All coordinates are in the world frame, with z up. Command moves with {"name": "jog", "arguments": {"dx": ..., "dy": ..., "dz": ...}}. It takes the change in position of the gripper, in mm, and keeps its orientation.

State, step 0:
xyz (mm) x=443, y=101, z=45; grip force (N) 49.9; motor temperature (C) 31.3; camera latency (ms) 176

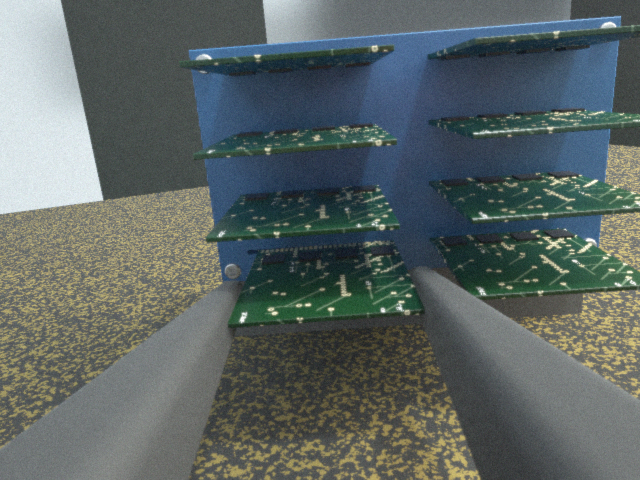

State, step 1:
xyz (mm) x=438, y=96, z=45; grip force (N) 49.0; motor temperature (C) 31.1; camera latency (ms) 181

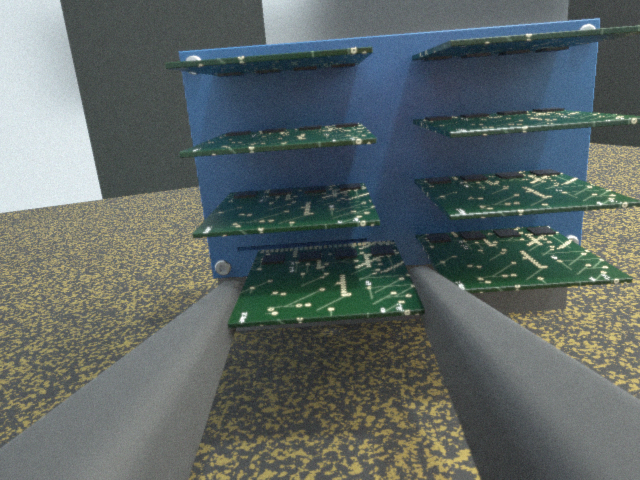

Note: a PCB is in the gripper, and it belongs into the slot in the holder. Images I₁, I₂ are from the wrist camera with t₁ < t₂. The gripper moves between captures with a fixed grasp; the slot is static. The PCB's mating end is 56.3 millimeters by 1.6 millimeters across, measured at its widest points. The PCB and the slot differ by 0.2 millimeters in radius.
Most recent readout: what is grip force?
49.0 N
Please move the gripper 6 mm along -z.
{"name": "jog", "arguments": {"dx": 0, "dy": 0, "dz": -6}}
